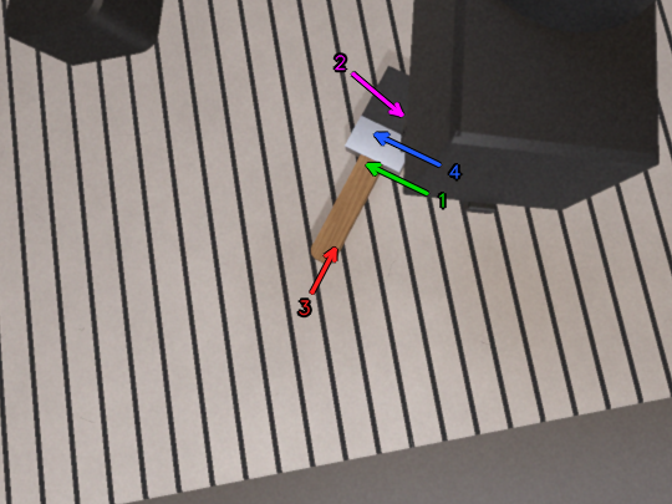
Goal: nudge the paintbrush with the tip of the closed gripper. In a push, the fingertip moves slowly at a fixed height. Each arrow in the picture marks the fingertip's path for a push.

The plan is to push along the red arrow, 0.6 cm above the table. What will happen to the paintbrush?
It slides along with almost no turn.
